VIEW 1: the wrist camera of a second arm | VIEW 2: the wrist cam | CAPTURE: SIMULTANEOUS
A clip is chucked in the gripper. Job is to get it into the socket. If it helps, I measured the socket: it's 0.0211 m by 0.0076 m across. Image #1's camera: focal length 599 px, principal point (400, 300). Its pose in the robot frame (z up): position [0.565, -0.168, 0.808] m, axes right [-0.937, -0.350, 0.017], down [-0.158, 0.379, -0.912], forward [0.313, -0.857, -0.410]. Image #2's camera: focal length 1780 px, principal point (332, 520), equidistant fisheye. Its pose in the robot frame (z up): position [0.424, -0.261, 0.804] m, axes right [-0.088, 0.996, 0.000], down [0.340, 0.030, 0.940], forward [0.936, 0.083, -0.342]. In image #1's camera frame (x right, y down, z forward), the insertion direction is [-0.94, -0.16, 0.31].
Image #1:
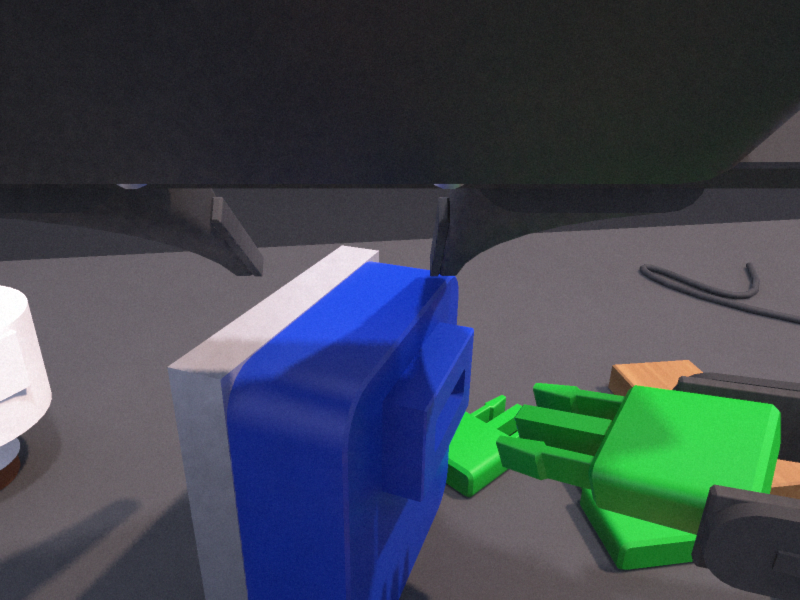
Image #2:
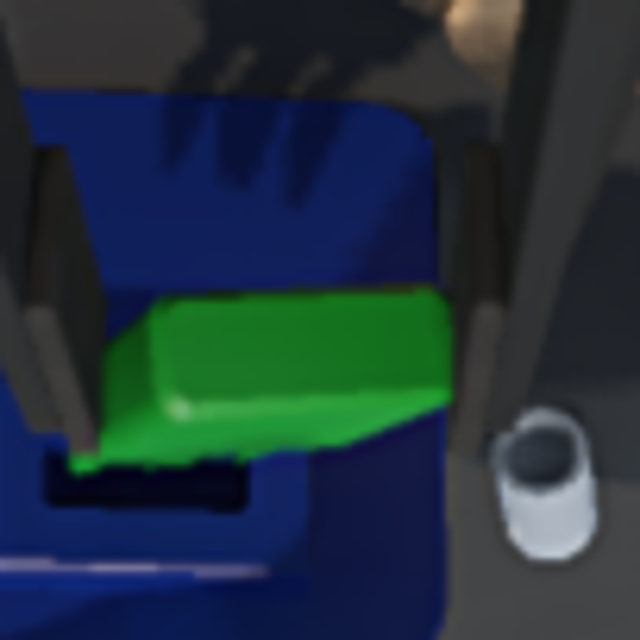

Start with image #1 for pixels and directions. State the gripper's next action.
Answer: Tilt the clip's tail end 21° away from the viewer, pivoting on its leading end. Twist it 10° clockwise, as seen from its tail end. Move the clip 1.9 mm away from the viewer. Then slide it straight in.
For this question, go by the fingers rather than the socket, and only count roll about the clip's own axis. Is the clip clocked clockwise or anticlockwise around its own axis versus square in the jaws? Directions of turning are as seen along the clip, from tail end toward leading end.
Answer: Anticlockwise
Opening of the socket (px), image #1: (450, 408)
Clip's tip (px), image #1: (520, 423)
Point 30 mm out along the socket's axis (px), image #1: (608, 443)
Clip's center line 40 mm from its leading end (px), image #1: (766, 473)
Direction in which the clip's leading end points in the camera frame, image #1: [-0.78, -0.06, 0.62]
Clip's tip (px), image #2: (160, 432)
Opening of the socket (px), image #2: (146, 475)
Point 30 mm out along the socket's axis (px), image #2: (143, 345)
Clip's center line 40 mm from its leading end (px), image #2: (313, 347)
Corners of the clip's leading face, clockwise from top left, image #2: (64, 405), (247, 393), (254, 458), (71, 472)
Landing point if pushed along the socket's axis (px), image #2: (161, 486)
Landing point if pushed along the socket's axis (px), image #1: (449, 407)
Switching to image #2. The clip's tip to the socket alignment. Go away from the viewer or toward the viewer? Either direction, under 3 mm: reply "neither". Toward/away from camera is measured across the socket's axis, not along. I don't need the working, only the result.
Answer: neither
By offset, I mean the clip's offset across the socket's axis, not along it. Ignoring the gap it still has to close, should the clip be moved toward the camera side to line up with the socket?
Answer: No
